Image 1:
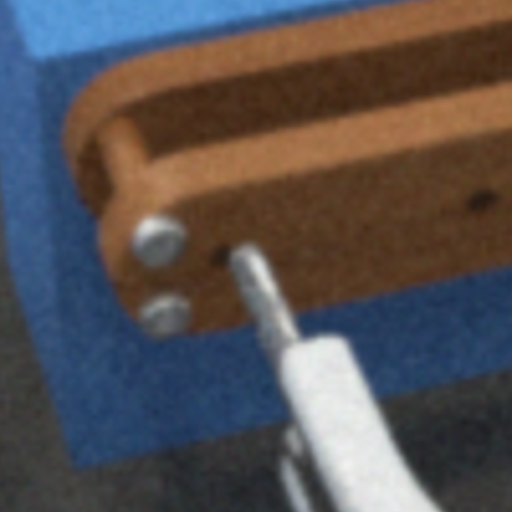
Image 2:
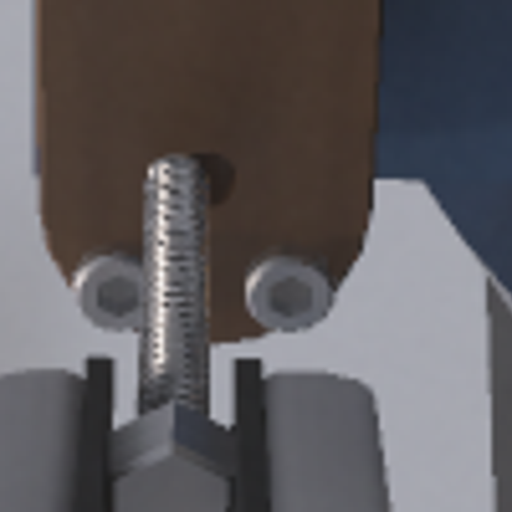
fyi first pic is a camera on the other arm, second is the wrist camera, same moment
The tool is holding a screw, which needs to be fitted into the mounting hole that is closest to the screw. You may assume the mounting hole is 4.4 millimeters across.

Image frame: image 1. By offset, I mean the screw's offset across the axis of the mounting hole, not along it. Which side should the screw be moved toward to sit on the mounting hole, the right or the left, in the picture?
left
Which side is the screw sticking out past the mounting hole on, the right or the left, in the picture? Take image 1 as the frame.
right
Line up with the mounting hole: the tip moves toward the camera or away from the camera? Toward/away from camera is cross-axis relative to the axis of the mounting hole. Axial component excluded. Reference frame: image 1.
Away
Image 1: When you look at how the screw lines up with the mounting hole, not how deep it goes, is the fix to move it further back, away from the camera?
Yes
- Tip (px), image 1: [245, 259]
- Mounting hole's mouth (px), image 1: [225, 259]
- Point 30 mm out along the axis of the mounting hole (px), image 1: [304, 444]
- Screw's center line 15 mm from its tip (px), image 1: [284, 348]
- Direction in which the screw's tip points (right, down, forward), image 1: [-0.27, -0.57, 0.77]
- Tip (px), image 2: [177, 179]
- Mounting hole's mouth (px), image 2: [204, 180]
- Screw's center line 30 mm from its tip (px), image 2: [171, 500]
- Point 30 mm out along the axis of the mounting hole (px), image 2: [207, 491]
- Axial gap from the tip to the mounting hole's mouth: 2.6 mm
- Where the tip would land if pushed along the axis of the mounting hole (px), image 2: [177, 158]
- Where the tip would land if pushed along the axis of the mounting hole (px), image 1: [239, 244]
